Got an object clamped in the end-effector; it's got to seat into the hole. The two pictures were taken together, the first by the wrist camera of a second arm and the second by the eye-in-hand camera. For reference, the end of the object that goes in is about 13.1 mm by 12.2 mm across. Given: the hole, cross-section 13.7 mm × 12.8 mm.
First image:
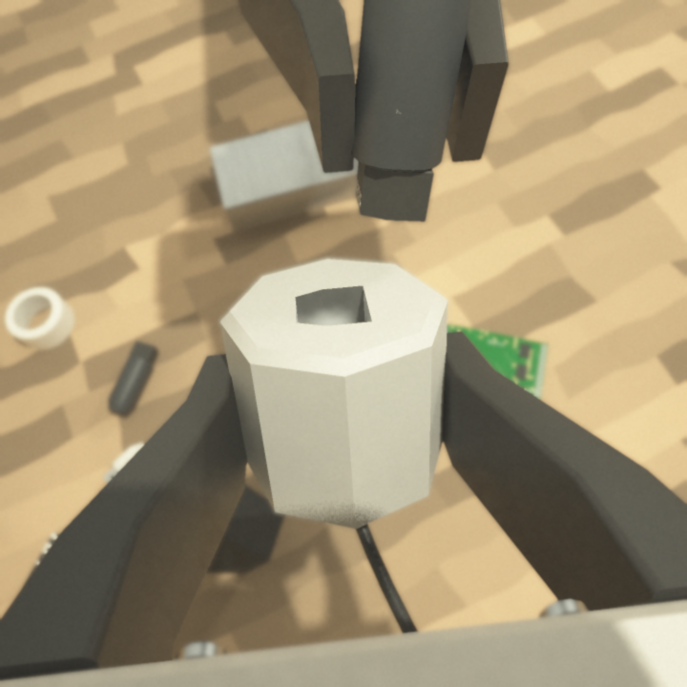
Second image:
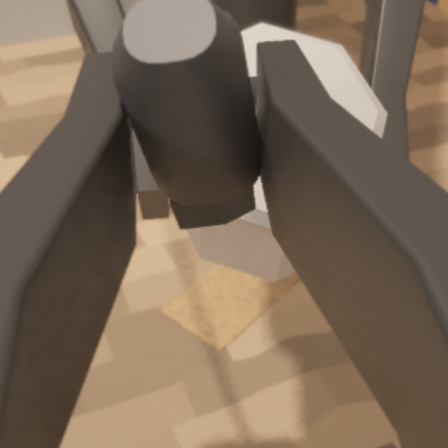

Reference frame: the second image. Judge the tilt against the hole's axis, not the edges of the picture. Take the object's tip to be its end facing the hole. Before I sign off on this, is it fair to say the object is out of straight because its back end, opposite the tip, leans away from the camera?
Yes
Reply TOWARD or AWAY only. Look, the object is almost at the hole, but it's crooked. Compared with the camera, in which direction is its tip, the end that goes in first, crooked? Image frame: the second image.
TOWARD
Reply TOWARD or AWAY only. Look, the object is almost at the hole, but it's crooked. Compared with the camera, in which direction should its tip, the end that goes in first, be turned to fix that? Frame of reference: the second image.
AWAY
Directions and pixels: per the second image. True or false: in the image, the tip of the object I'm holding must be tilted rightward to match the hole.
False
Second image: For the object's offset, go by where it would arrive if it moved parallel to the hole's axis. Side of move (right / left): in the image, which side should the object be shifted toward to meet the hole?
Right
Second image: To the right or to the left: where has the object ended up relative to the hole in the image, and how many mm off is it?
To the left, 8.6 mm
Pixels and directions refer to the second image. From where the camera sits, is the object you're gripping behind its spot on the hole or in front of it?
In front
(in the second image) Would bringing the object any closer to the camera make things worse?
Yes
